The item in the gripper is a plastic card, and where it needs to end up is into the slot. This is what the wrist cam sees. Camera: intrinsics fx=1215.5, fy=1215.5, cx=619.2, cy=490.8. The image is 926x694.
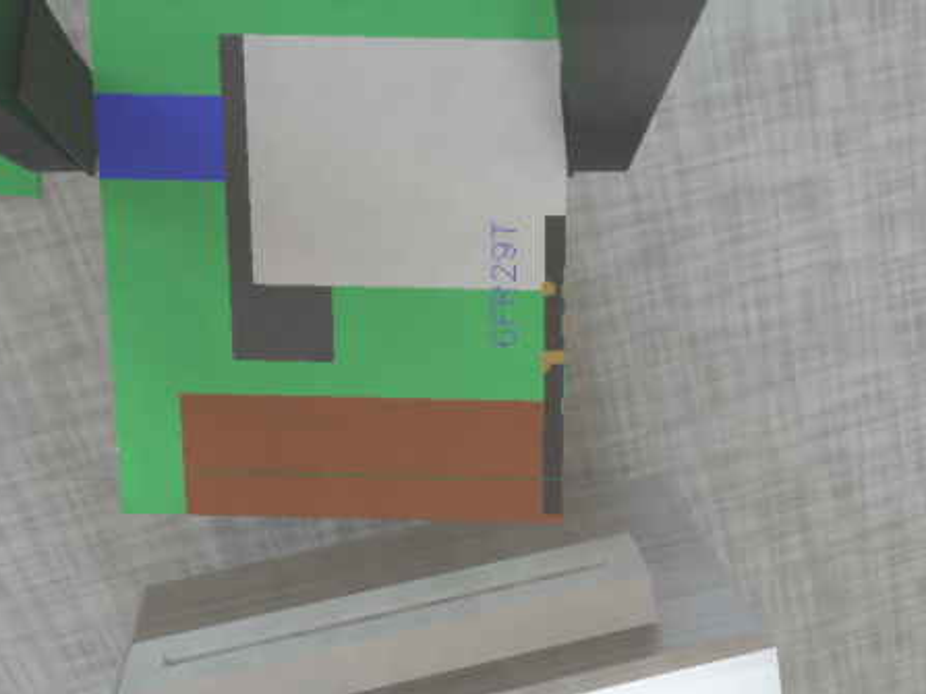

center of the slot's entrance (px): (389, 609)
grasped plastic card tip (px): (342, 518)
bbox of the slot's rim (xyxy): [172, 559, 597, 662]
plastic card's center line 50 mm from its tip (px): (330, 91)
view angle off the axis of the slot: 61.2°
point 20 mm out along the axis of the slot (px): (352, 466)
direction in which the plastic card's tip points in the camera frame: [-0.02, 0.98, 0.21]
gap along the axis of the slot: 13 mm
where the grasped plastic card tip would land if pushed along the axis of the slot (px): (366, 608)
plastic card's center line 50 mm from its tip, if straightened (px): (230, 97)

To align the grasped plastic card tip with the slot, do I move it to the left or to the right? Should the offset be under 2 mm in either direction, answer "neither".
right

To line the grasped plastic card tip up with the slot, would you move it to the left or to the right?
right

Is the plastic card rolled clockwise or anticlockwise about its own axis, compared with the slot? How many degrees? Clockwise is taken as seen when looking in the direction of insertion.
clockwise, 12.3°

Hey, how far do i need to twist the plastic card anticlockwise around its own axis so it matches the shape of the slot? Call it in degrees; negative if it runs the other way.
12.3

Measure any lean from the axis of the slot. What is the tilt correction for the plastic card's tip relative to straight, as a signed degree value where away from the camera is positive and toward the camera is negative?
+10.8°

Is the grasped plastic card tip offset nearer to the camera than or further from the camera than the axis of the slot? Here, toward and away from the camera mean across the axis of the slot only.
further

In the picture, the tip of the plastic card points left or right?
left
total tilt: 16.5°
